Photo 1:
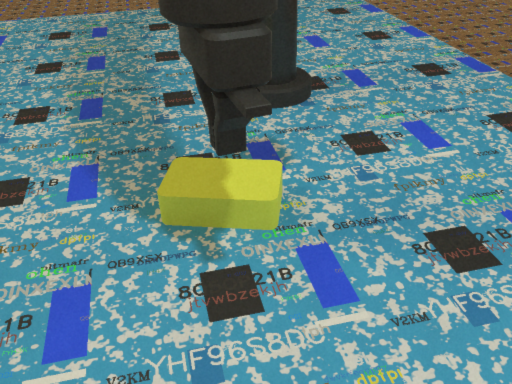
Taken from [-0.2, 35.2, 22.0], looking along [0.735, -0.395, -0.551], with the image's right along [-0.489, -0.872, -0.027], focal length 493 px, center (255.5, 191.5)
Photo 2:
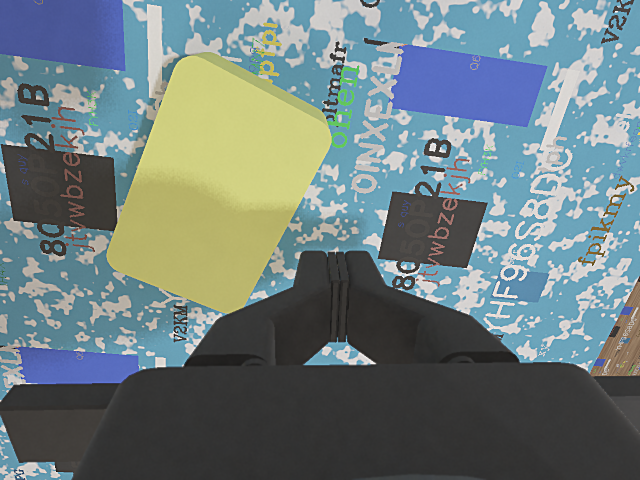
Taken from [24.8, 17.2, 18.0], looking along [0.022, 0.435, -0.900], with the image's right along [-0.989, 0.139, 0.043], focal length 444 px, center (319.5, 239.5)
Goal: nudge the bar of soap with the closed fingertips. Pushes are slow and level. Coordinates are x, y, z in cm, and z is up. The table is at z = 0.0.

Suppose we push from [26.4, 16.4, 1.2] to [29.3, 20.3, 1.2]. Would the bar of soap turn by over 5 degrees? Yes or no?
Yes
